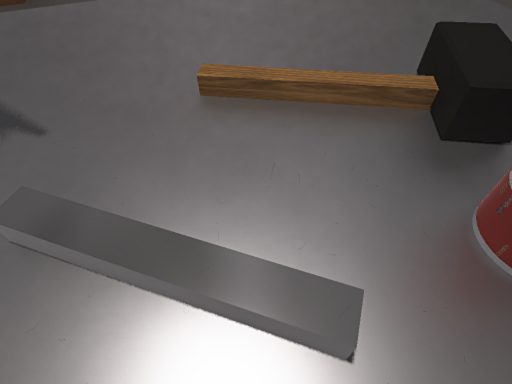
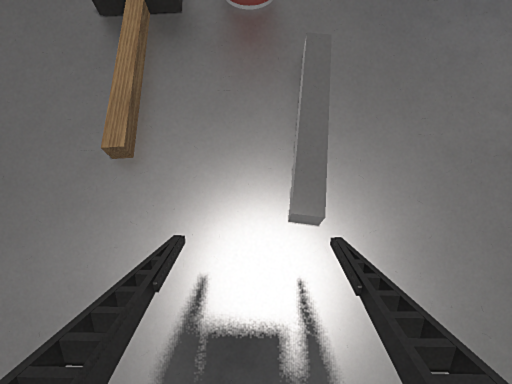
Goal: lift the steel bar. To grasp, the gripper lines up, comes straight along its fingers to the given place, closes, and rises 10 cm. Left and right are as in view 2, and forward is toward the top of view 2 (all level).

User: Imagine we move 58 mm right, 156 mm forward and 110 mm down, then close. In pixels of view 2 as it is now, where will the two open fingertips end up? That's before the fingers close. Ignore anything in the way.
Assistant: [278, 117] and [342, 118]

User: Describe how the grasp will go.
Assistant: It's held firmly, and lifts cleanly.
